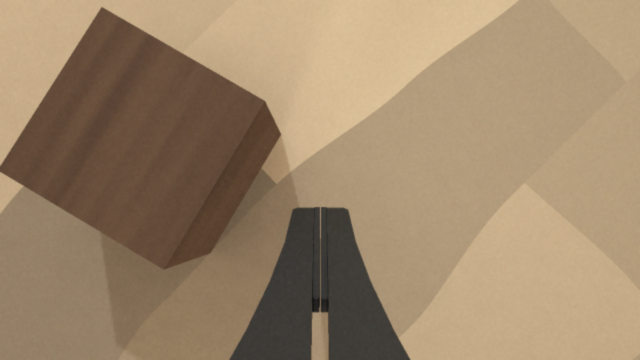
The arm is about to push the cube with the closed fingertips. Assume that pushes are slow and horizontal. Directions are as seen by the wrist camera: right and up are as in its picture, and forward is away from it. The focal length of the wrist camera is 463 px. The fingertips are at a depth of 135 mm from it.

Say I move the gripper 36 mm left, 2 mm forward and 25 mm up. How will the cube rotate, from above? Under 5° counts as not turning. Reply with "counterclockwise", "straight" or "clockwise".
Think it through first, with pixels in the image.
The push goes from [320, 213] to [199, 129].
In the image, it goes mostly left.
The center of mass is at [164, 149]. Projected to the push's height, it's at [160, 147].
The push's line passes above the center of mass.
Pushing left, above the center of mass, turns it counterclockwise.
Answer: counterclockwise

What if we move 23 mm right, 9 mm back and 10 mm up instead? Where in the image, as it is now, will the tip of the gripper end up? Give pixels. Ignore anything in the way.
[405, 178]

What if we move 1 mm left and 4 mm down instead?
[317, 226]

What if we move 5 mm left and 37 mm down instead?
[304, 341]

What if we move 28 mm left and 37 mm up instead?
[225, 86]
